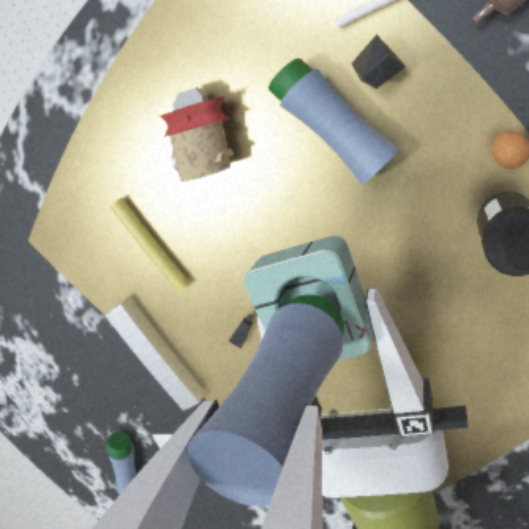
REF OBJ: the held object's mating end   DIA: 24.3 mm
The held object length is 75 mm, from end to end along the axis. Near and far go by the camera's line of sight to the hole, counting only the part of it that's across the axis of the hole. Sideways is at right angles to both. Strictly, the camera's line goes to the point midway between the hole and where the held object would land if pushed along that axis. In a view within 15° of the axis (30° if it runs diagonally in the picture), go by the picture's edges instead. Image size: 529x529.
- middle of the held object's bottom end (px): [313, 321]
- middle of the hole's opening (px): [307, 307]
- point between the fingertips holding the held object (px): [262, 413]
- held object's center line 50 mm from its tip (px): [267, 409]
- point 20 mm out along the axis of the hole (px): [294, 335]
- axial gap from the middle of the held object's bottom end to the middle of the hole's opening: 3.6 mm
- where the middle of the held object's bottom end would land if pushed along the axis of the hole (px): [315, 317]
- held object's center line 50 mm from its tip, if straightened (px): [276, 409]
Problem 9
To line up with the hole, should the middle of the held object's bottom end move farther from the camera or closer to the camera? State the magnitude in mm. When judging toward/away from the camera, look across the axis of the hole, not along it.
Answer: closer, 2.4 mm
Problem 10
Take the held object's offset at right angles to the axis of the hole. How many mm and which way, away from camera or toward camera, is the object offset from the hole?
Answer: 2.4 mm away from the camera.
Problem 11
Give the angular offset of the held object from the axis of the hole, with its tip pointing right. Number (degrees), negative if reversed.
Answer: 3
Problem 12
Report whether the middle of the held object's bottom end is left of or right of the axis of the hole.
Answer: right
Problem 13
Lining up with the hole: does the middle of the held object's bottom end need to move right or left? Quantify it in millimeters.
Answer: left, 4.4 mm
